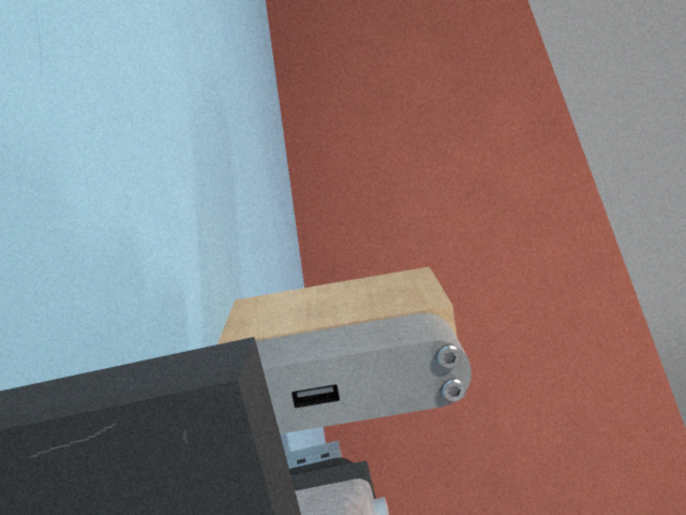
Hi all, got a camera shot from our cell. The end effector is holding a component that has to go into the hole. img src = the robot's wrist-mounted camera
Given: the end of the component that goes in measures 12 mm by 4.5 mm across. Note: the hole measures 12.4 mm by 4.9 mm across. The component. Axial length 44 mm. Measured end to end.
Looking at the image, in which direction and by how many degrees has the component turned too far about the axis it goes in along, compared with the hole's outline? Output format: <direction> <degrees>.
counterclockwise 2.9
